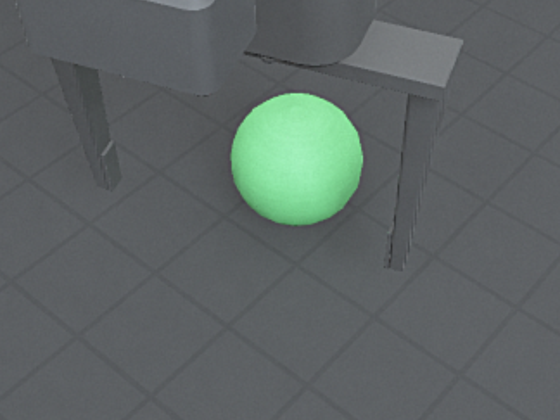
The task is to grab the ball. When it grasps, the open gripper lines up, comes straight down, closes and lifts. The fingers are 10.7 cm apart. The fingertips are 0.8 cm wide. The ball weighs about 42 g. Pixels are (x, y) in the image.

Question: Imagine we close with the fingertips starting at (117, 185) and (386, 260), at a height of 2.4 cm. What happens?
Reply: The fingers miss it, and close on air.
